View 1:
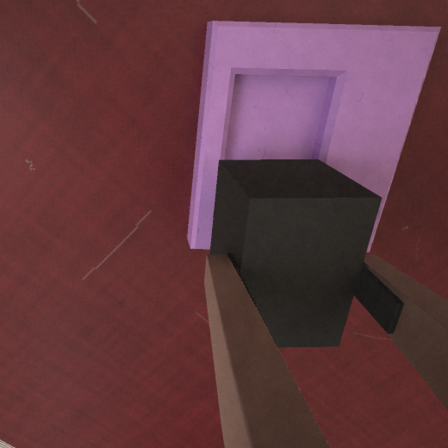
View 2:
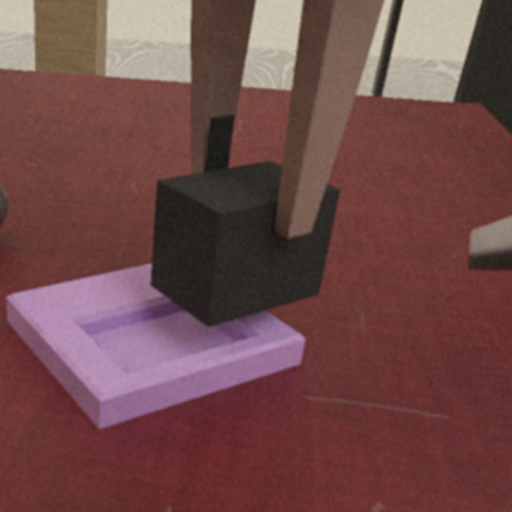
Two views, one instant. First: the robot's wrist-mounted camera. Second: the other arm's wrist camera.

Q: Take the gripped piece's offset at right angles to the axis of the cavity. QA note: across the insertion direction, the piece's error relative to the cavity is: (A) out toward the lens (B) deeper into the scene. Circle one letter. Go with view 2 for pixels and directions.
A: B

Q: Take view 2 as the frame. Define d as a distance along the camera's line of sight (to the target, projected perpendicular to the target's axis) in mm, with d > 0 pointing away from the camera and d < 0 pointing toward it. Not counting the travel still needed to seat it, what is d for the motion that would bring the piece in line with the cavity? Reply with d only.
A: -11.1

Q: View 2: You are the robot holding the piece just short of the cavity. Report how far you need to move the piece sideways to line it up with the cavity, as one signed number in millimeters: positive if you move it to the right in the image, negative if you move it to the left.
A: -21.5 mm
